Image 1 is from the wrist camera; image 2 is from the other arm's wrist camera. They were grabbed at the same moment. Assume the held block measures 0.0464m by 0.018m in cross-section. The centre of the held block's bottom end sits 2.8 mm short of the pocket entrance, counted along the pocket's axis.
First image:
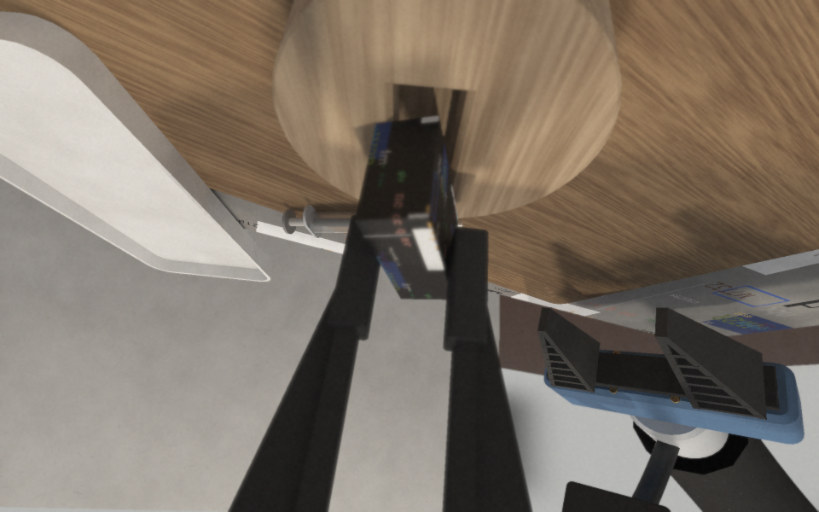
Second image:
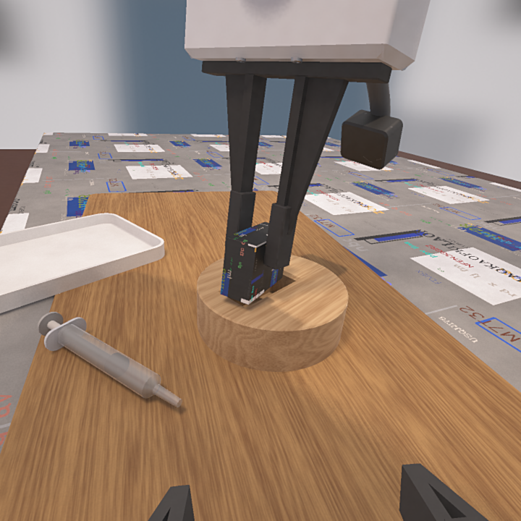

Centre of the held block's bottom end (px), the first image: (422, 176)
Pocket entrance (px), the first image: (423, 153)
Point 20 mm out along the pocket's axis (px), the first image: (417, 209)
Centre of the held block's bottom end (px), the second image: (253, 285)
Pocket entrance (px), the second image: (261, 284)
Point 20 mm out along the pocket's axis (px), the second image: (263, 255)
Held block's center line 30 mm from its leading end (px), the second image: (260, 238)
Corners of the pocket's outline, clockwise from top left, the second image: (222, 291), (274, 267), (296, 278), (245, 305)
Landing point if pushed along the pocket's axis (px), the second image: (253, 289)
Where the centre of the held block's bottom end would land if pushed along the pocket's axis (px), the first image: (423, 169)
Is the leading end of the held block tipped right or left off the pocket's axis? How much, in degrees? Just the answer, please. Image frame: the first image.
Right, 1°
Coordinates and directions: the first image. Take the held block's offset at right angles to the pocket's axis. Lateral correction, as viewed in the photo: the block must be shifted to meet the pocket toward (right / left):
Left
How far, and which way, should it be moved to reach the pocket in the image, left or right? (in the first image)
0.6 mm left
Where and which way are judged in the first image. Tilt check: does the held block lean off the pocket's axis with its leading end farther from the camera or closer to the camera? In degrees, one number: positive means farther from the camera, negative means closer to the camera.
+6
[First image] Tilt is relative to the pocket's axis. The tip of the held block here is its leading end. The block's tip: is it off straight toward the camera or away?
Away, by 6°.
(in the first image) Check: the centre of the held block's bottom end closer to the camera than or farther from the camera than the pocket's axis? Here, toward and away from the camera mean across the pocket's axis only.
Farther
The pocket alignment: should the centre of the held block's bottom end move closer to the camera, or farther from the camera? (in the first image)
Closer
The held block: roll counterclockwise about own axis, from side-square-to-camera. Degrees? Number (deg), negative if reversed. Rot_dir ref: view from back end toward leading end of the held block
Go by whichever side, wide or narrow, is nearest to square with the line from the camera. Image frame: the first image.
+16
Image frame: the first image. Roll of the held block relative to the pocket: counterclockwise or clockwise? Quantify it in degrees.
Counterclockwise, 15°
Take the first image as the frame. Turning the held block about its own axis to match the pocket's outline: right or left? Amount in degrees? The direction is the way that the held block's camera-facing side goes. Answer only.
Right, 15°
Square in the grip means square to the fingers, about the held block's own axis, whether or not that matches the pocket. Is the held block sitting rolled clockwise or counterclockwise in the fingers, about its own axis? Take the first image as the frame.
Counterclockwise
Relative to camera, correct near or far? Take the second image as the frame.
Far
